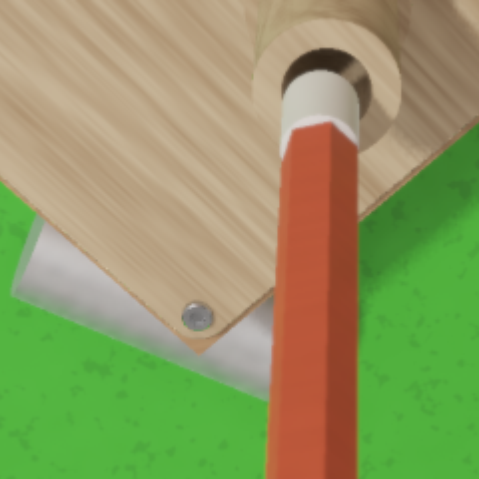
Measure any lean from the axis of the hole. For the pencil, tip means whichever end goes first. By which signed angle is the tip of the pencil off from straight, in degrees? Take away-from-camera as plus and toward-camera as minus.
-3°

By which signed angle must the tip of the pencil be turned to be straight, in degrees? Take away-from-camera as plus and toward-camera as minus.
+3°

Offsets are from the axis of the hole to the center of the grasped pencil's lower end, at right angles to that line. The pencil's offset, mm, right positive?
-0.8 mm

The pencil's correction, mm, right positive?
0.8 mm
